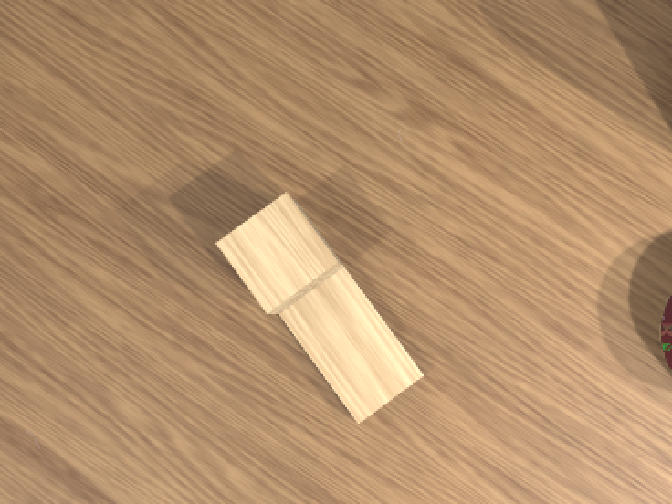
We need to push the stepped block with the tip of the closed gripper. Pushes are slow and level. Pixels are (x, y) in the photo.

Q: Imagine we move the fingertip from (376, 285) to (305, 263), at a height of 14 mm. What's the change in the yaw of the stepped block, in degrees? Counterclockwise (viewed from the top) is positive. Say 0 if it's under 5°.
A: 22
